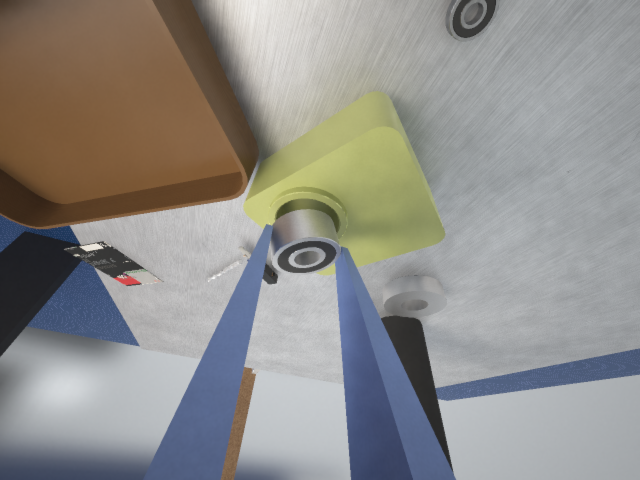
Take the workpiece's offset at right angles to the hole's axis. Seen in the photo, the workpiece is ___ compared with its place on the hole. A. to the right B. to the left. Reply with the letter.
B
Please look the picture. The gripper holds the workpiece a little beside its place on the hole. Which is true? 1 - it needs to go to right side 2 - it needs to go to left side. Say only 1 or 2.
1
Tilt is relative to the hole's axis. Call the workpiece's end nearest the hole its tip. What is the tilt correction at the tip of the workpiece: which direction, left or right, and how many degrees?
Right, 15°
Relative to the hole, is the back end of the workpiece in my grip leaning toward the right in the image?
Yes
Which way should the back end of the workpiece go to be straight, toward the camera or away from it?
Toward the camera, by 2°.
